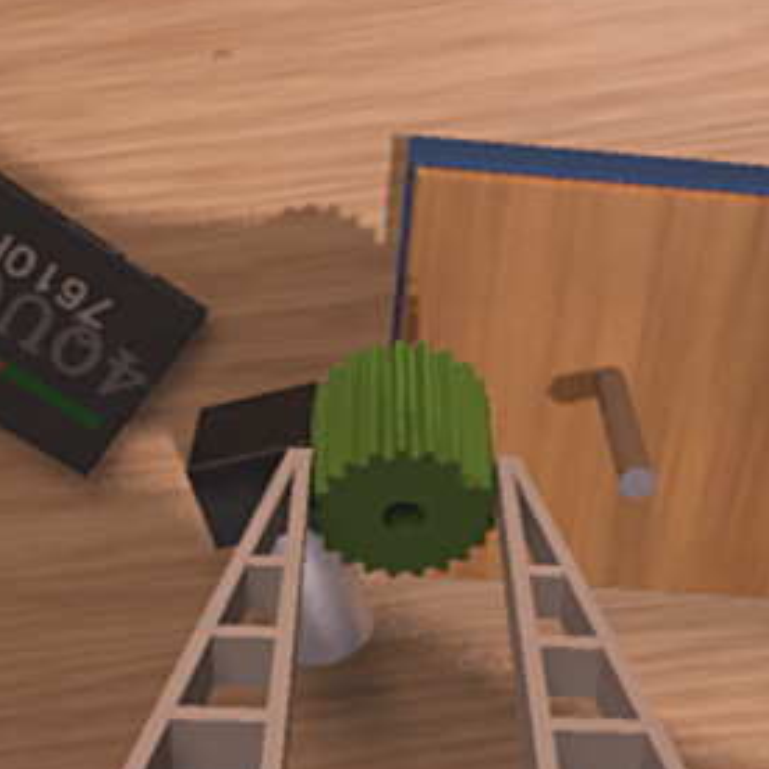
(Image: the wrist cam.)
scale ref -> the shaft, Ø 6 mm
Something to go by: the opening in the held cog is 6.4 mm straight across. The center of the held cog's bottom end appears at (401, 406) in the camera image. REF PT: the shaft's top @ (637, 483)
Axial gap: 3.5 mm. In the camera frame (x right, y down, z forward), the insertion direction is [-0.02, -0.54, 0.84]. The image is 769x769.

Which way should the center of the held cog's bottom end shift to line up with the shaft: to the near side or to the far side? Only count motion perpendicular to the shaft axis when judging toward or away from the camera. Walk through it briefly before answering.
Leading end at (401, 406), shaft at (637, 483)
Gap along the axis ≈ 3.5 mm
Pushed straight on, it lands at (401, 396)
Its miss has a component of 122.7 px to the near side
Scale that way ≈ 5.32 px/mm
Offset = 122.7 / 5.32 = 23.1 mm
Final answer: far side
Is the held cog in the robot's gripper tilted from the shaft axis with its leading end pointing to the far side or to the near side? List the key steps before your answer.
If it were straight, the held cog would be seen about 29° from end-on
It's seen about 43° from end-on
Its tail end leans 43 - 29 = 14° to the far side, so its leading end points to the near side
Final answer: near side
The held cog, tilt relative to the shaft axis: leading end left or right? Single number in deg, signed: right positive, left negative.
2
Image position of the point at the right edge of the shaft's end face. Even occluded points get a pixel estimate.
(655, 480)
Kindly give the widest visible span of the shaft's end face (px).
36 px
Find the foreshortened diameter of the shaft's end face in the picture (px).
30 px
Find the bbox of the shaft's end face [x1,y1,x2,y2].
[619, 467, 655, 498]
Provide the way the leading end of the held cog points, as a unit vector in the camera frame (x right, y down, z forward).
[-0.02, -0.73, 0.68]
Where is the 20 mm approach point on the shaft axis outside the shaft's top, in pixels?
(656, 551)
